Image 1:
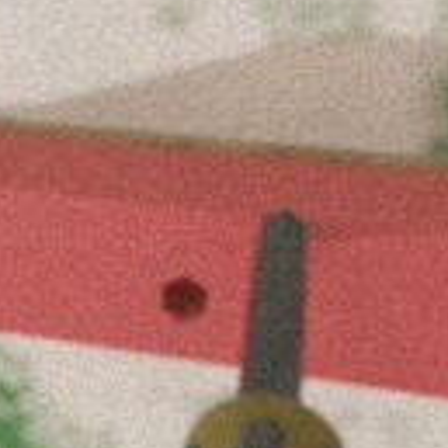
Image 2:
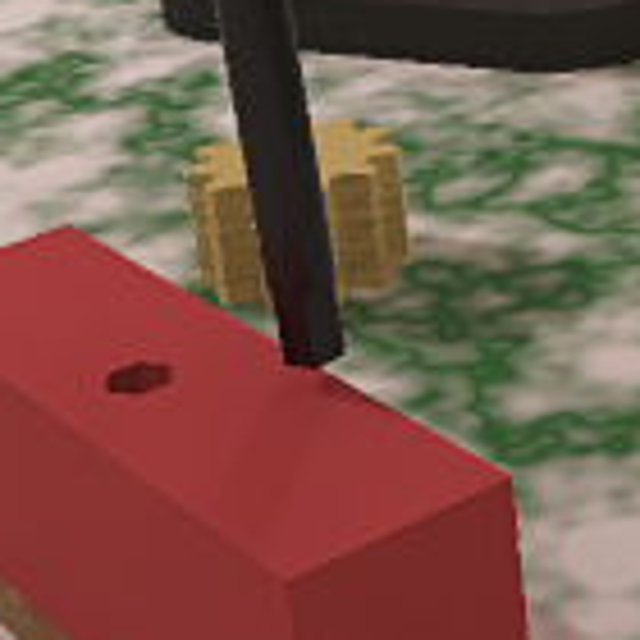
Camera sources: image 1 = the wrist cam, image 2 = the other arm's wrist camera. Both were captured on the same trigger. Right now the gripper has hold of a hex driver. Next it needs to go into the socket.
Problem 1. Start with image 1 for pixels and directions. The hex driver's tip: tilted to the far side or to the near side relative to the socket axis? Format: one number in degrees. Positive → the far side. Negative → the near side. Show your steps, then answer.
If it were straight, the hex driver would be seen about 20° from end-on
It's seen about 25° from end-on
Its back end leans 25 - 20 = 5° to the far side, so its tip points to the near side
Answer: -5
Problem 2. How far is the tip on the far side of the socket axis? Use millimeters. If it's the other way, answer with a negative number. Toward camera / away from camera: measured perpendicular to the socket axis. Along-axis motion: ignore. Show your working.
Image 1: tip at (282, 229), socket at (184, 299)
Image 2: tip at (314, 353), socket at (139, 378)
Let g be the gap along the axis, d the offset away from image 1's camera, and s the offset to the right in image 1
s ≈ 11.8 mm
In image 1 it looks -16.5 mm out along the axis: 0.41 g + 0.91 d - 0.06 s = -16.5
In image 2 it looks -0.7 mm out along the axis: 0.9 g - 0.11 d - 0.42 s = -0.7
Solving: g = 2.5 mm, d = -18.5 mm
Answer: -18.5
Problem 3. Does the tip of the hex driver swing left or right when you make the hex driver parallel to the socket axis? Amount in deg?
right, 4°
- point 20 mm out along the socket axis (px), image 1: (165, 345)
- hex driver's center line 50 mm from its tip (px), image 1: (270, 384)
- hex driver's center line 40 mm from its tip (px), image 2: (260, 49)
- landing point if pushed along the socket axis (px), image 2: (317, 372)
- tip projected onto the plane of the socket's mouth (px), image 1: (283, 224)
